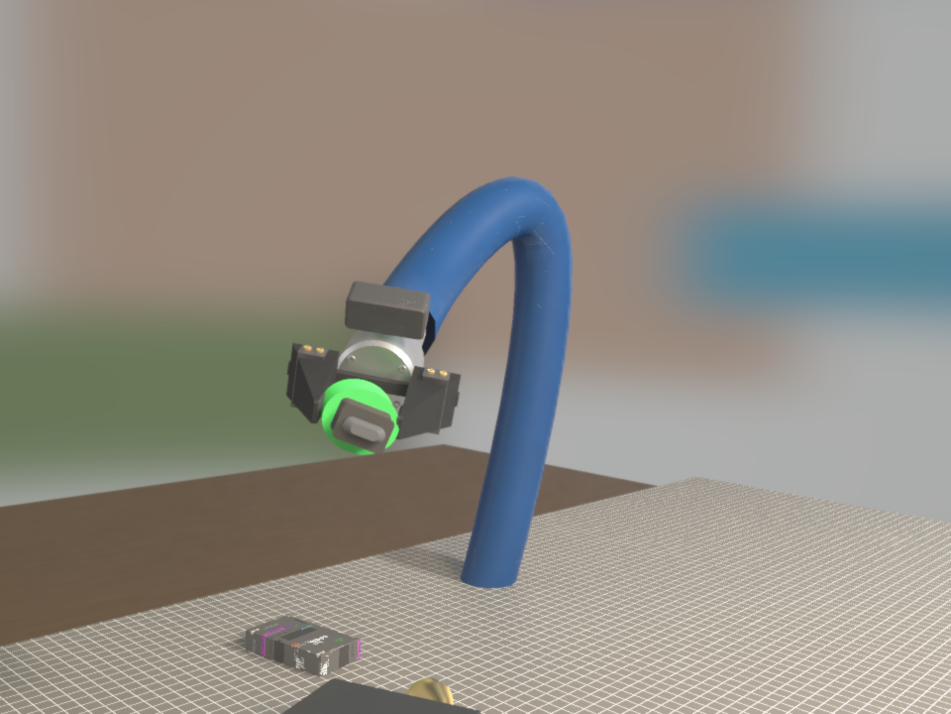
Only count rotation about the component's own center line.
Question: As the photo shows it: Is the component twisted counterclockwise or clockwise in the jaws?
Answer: clockwise

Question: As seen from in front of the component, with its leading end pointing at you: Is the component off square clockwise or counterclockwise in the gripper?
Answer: clockwise
